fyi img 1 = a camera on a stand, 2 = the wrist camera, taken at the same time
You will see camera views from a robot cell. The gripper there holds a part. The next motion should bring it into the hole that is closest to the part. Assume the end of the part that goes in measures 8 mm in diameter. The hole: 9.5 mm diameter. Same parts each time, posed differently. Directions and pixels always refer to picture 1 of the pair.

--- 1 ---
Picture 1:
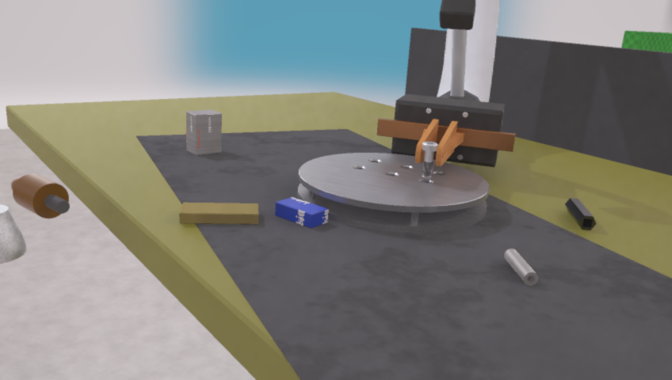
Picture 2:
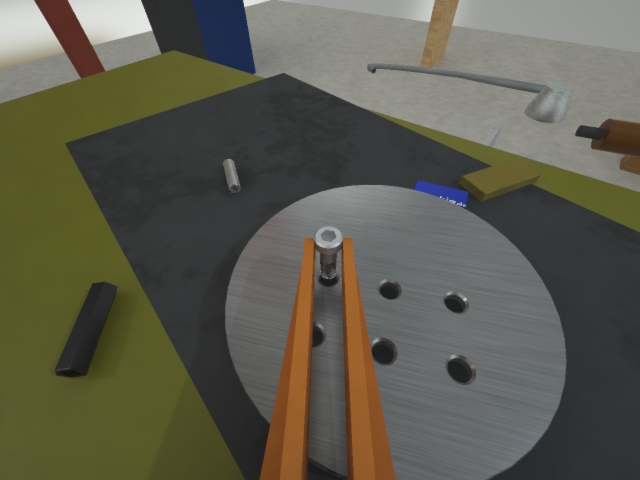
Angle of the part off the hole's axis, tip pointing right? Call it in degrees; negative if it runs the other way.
0.0

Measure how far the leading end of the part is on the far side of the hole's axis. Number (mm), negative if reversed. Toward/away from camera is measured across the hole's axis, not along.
0

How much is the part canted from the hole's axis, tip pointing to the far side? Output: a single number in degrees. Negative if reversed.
0.0

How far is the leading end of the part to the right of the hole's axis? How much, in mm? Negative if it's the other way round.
0

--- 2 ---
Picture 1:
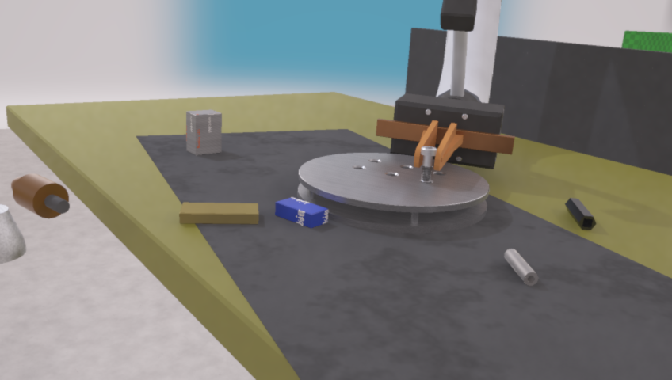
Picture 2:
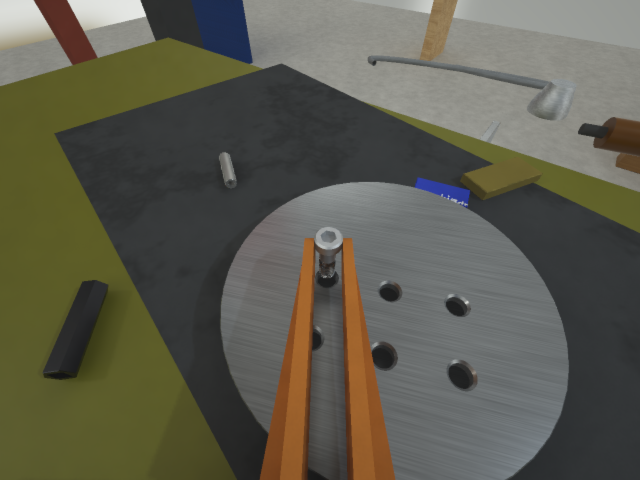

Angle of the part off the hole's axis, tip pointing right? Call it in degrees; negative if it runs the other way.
0.6

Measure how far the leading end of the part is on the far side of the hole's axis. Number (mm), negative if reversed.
-3

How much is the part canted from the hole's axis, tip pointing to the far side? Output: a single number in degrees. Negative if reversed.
-0.8

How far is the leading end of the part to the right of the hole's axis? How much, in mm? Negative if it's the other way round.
0
